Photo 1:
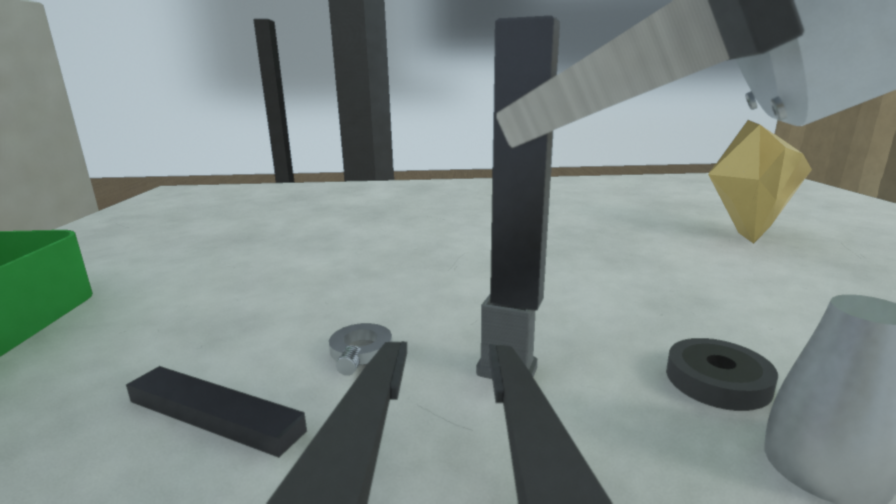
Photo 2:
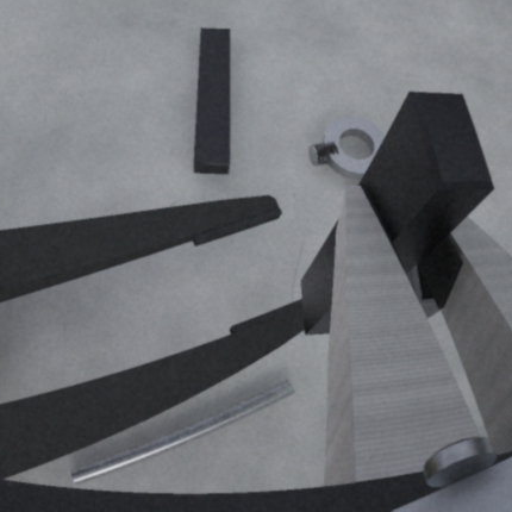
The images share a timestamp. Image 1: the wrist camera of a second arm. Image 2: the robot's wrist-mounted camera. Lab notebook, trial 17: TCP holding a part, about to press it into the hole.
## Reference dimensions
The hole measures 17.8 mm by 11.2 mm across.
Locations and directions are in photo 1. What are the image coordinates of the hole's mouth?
[508, 301]
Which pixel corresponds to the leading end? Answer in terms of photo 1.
[516, 302]
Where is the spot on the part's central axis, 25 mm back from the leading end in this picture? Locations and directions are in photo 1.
[519, 229]
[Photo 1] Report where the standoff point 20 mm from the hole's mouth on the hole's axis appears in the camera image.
[510, 259]
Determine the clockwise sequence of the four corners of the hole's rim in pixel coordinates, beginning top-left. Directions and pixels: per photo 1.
[493, 293], [531, 299], [525, 310], [485, 303]
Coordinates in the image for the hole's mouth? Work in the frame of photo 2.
[432, 274]
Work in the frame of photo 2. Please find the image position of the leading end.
[317, 307]
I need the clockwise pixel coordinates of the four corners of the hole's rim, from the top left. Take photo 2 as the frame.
[414, 251], [441, 249], [450, 296], [422, 299]
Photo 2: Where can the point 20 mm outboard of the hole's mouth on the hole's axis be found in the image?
[457, 252]
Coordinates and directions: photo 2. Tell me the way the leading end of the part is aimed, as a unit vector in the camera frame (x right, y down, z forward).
[0.00, 0.53, 0.85]
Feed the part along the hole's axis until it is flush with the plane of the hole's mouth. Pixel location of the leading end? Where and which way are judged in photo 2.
[300, 327]
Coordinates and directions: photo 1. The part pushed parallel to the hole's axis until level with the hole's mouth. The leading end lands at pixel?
[514, 367]
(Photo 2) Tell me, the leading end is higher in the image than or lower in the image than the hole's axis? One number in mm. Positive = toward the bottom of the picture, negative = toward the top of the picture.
15
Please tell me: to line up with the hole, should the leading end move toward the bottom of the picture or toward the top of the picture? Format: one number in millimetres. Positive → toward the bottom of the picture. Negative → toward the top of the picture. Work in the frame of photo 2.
-15
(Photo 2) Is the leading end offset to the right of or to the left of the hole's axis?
left
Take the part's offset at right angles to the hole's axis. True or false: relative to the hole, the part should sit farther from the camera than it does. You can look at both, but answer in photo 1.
True
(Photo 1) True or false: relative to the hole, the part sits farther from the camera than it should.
False
